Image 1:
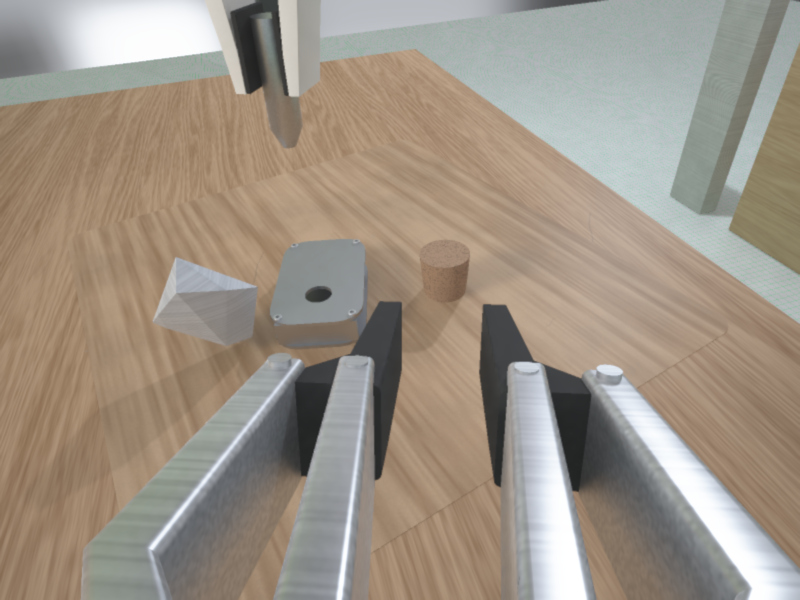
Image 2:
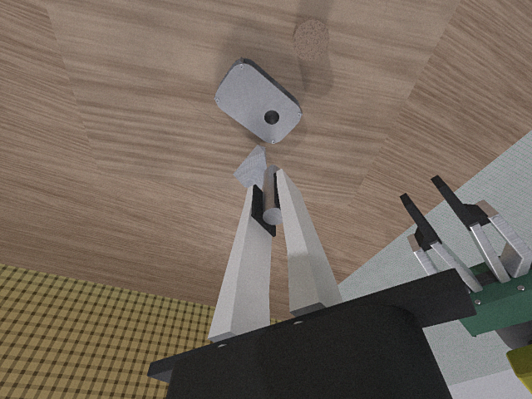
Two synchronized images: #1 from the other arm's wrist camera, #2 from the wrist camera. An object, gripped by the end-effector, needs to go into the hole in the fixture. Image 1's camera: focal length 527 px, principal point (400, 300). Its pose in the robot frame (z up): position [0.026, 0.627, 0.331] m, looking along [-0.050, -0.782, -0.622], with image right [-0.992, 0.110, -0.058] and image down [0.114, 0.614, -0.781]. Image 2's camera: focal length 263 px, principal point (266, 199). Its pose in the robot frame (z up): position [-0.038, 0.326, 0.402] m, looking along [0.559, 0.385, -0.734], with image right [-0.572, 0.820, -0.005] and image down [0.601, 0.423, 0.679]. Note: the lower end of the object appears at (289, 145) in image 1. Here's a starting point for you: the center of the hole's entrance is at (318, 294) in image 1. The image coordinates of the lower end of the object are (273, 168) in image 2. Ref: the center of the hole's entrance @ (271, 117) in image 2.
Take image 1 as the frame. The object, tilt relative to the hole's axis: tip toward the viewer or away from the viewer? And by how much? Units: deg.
Toward, 1°
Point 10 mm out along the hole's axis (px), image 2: (271, 122)
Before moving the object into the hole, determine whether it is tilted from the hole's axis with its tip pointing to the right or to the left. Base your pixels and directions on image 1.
Left
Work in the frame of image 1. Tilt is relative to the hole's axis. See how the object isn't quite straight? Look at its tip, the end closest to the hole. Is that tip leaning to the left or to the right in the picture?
Left
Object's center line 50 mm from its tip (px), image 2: (274, 214)
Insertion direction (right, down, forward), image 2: [0.00, -0.68, 0.73]
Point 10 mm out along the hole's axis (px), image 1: (315, 279)
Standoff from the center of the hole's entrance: 83.6 mm
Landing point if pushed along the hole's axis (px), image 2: (271, 117)
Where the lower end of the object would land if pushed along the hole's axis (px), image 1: (318, 294)
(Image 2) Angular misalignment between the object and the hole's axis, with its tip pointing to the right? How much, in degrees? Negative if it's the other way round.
0
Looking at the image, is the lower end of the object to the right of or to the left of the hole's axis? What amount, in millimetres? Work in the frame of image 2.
0.0 mm
